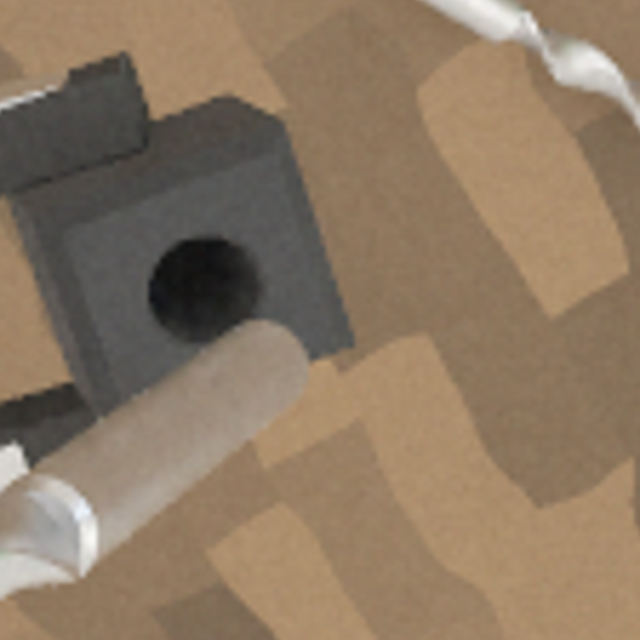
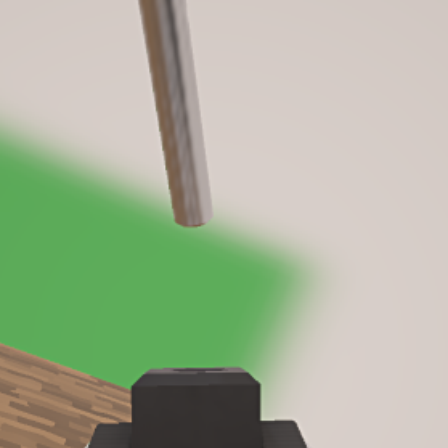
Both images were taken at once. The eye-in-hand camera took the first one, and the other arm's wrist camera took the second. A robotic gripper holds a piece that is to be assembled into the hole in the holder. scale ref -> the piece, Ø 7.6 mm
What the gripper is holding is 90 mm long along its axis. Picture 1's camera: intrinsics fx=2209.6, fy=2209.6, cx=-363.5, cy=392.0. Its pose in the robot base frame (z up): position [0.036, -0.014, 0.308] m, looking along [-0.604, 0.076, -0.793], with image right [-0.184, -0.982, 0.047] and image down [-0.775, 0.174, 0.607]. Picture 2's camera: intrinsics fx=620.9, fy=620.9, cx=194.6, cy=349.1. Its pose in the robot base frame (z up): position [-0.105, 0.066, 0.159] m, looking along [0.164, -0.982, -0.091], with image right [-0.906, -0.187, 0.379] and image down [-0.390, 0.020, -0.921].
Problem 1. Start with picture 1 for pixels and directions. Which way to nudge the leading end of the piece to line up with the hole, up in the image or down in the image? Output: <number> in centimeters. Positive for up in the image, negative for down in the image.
0.00

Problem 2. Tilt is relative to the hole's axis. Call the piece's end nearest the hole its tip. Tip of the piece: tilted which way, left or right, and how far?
34° to the right

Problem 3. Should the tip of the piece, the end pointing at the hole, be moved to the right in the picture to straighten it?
No

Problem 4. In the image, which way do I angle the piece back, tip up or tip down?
Tip down

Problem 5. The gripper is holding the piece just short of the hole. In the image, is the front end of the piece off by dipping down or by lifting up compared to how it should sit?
up
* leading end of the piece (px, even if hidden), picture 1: (265, 363)
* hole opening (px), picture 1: (204, 291)
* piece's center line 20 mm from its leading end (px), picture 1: (164, 439)
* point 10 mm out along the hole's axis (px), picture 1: (229, 314)
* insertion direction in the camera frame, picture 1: [0.03, -0.25, 0.97]
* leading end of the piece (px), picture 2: (194, 220)
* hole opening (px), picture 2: (199, 369)
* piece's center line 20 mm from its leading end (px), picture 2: (178, 112)
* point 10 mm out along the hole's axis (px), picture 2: (198, 318)
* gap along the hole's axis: 2.84 cm
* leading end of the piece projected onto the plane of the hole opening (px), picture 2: (196, 370)
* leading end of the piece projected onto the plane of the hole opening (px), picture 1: (189, 291)

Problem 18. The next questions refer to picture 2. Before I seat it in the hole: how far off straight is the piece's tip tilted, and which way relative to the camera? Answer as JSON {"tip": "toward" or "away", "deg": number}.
{"tip": "away", "deg": 34}

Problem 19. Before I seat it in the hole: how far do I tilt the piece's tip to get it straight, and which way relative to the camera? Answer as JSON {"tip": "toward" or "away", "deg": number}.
{"tip": "toward", "deg": 34}

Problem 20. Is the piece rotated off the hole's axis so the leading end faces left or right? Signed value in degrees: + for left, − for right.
-7

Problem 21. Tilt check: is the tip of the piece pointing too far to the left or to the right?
right
